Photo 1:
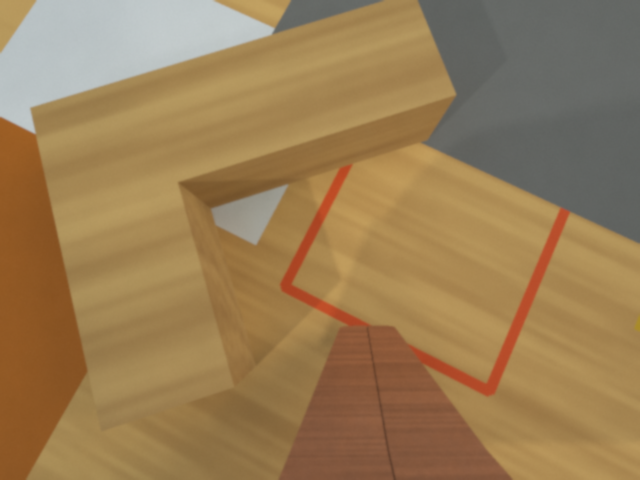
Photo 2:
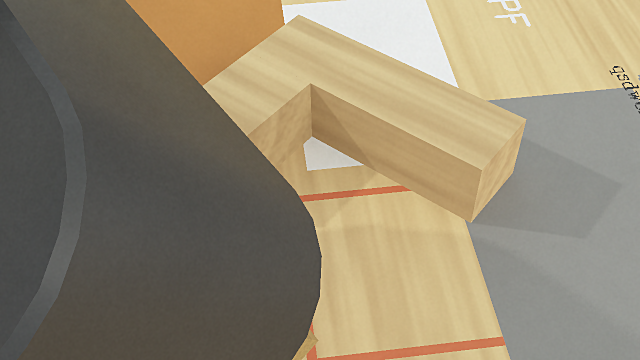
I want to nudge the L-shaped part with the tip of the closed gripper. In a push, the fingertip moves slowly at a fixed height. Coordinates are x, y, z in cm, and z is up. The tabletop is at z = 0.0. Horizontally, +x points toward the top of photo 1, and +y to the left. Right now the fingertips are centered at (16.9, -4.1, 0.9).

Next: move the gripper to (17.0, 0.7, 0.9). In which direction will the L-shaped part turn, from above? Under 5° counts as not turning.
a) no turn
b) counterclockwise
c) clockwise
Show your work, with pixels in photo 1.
The push goes from (366, 331) to (171, 325).
In photo 1, it goes mostly left.
The center of mass is at (225, 180). Projected to the push's height, it's at (228, 184).
The push's line passes below the center of mass.
Pushing left, below the center of mass, turns it clockwise.
Answer: c

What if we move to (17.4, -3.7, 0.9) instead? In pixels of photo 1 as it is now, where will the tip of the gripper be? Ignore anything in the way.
(351, 309)
